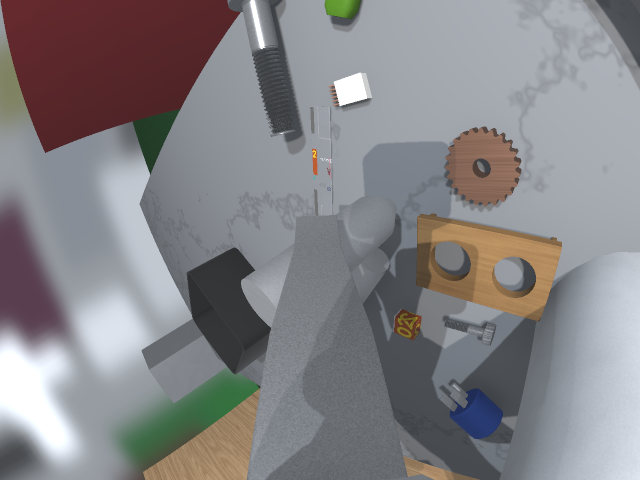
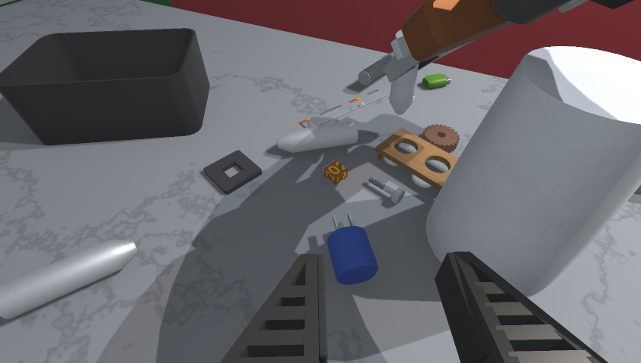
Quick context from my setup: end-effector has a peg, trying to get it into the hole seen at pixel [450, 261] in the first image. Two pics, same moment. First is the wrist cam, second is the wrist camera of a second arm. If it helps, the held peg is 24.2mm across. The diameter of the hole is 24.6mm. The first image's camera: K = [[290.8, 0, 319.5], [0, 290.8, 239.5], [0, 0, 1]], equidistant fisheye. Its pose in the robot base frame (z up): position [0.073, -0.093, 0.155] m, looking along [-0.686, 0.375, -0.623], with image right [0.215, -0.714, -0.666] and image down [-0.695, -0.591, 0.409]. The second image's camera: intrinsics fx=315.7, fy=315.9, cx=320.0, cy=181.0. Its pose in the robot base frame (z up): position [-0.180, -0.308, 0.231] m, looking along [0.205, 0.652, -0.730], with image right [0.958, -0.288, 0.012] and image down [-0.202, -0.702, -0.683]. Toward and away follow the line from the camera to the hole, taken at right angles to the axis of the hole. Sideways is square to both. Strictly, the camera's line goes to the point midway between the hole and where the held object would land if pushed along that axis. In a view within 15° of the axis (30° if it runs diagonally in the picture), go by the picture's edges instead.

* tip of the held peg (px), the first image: (388, 206)
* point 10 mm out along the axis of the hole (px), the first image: (443, 270)
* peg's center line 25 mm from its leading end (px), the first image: (360, 228)
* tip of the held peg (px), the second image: (399, 112)
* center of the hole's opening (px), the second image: (405, 146)
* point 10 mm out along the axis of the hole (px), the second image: (407, 138)
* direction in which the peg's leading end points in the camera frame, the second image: [0.09, 0.64, 0.76]
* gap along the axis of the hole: 11 mm
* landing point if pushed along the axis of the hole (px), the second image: (397, 119)
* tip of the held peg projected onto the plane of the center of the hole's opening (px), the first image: (397, 200)
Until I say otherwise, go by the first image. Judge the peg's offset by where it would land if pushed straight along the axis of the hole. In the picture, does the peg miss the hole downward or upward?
It misses upward in the picture.
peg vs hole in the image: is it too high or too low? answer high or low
high
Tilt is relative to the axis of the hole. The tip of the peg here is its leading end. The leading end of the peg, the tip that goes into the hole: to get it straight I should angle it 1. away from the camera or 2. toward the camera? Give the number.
1
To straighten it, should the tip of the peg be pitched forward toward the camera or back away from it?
The tip should be pitched back away from the camera.
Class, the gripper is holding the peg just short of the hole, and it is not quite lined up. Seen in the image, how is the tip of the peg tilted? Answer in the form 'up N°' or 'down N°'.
up 2°
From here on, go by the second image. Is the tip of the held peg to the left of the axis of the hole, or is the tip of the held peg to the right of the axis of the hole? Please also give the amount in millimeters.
15 mm left
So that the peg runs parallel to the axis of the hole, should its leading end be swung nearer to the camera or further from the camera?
nearer
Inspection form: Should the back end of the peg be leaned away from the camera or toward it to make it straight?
The back end should be leaned 4° away from the camera.
